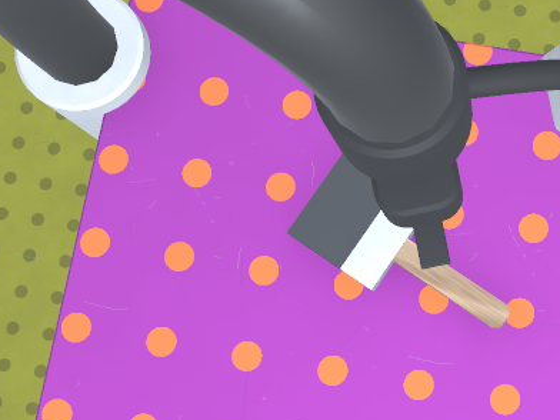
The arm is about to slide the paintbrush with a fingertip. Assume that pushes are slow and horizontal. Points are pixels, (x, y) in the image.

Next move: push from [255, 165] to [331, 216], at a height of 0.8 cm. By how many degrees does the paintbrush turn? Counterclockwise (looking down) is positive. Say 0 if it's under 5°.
0
